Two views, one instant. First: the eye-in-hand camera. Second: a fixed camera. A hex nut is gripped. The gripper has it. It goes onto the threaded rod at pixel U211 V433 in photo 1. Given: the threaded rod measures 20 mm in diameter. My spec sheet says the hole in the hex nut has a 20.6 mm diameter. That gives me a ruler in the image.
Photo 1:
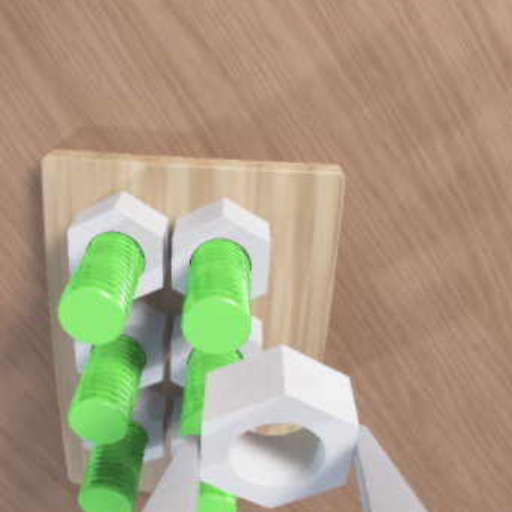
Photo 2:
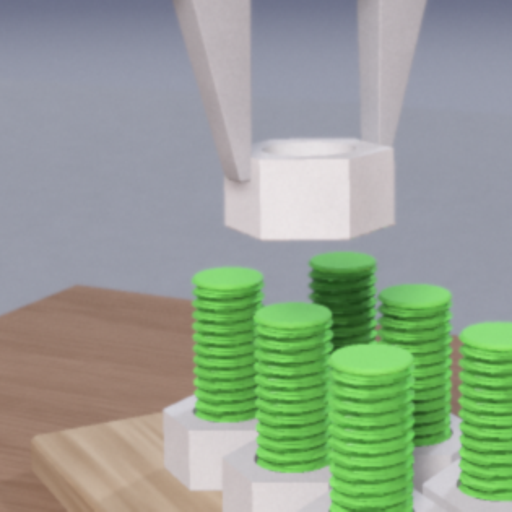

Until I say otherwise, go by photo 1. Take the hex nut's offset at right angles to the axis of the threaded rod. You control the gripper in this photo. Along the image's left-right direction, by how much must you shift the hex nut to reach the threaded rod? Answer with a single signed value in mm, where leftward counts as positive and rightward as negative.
+17 mm

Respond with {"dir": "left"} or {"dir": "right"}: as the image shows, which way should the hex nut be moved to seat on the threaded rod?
{"dir": "left"}

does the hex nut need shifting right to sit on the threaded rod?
no

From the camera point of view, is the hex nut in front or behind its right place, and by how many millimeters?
In front, 39 mm

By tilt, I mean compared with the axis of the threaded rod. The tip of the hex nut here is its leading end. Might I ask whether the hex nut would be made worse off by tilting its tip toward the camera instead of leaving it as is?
Yes

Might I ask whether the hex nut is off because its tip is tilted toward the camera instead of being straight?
Yes
